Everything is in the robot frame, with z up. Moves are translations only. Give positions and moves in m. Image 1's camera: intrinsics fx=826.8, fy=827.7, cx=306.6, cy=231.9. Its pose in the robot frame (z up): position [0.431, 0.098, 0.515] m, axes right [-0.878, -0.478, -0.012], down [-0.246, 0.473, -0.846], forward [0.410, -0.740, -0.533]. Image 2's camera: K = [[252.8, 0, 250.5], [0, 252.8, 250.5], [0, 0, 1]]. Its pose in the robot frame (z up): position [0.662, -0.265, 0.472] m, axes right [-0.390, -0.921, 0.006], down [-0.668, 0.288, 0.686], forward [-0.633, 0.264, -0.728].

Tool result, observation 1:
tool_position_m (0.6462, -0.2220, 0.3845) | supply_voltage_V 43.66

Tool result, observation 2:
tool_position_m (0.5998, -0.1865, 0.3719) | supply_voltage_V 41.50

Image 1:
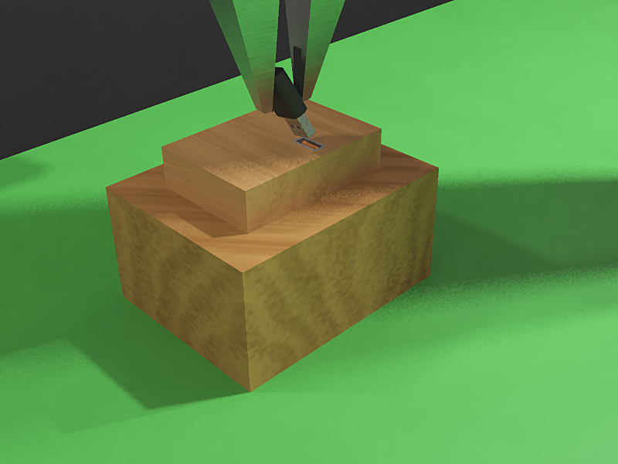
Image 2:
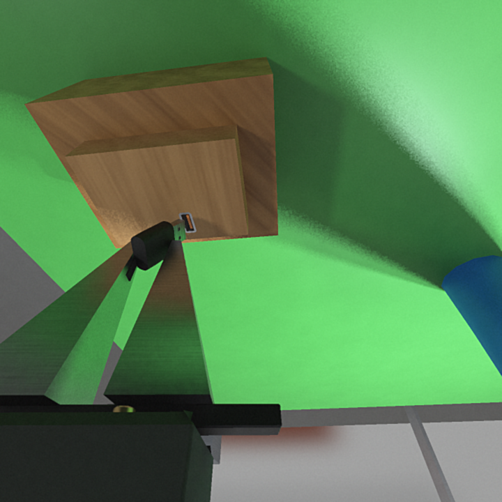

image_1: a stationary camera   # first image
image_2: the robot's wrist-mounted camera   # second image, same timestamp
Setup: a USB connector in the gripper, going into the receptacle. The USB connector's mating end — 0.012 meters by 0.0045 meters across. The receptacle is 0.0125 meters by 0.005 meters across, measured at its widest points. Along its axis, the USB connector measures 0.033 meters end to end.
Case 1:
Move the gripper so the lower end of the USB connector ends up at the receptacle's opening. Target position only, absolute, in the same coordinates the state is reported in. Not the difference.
(0.5991, -0.1887, 0.3663)
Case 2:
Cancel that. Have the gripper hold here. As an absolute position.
(0.5998, -0.1865, 0.3719)
